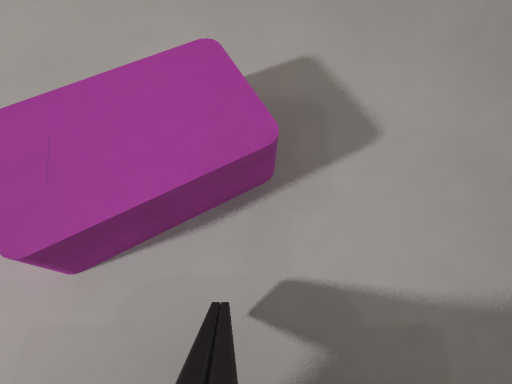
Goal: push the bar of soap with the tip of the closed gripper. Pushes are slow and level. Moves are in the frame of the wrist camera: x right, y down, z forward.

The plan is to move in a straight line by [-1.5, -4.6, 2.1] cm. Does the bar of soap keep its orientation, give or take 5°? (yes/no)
no
